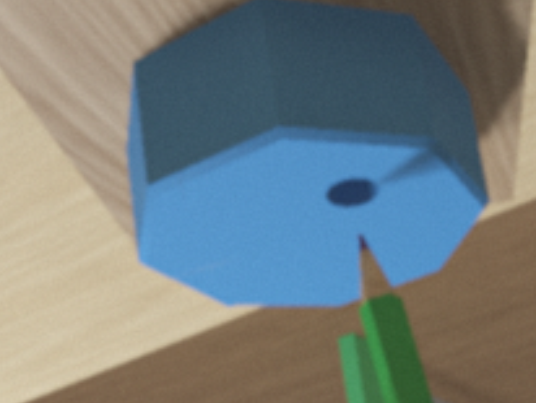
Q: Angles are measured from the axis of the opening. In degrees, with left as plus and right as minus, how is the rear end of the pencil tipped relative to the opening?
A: -6°
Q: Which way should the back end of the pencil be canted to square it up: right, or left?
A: It should be canted left.
